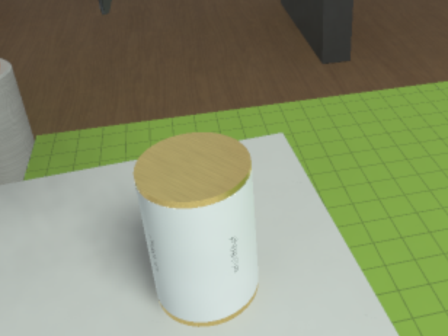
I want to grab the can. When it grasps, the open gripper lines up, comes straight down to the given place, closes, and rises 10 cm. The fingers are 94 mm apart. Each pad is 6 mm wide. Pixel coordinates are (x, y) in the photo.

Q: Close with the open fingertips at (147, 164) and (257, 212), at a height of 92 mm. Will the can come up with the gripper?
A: Yes
